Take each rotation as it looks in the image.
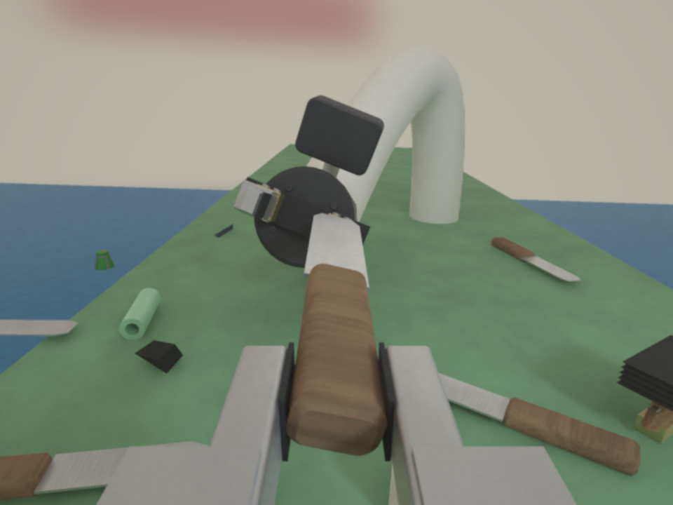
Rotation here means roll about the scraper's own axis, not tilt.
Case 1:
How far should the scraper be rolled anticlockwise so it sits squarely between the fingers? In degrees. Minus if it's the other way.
14
